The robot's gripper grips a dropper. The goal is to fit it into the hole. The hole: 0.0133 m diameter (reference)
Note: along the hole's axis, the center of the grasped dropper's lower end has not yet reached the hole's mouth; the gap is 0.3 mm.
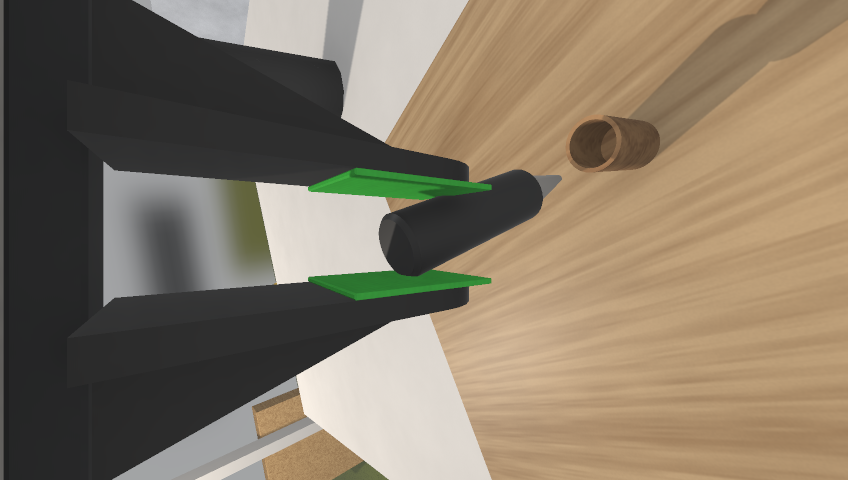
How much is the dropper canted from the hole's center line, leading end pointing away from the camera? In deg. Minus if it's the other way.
2

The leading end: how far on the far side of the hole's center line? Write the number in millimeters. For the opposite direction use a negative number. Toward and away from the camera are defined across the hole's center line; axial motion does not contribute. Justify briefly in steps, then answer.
Leading end at x=558, y=178, hole at x=591, y=144
Gap along the axis ≈ 0.3 mm
Pushed straight in, it lands at x=559, y=178
Its miss has a component of 30.0 px further from the camera
Scale that way ≈ 3.21 px/mm
Offset = 30.0 / 3.21 = 9.3 mm
Final answer: 9.3

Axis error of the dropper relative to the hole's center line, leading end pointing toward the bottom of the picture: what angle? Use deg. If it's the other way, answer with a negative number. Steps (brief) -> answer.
Leading end at x=558, y=178
50 mm back along its center line: x=438, y=229
If it were straight, that would be at x=430, y=188
The difference has a component of 41.3 px toward the bottom of the picture
At about 4.48 px/mm, that's 41.3 / 4.48 = 9.2 mm
Its back end leans asin(9.2 / 50) = 11° that way, so its leading end points toward the top of the picture
Final answer: -11
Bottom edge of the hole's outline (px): x=589, y=168
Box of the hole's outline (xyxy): [569, 119, 616, 168]
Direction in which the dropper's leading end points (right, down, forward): [0.76, -0.33, 0.56]
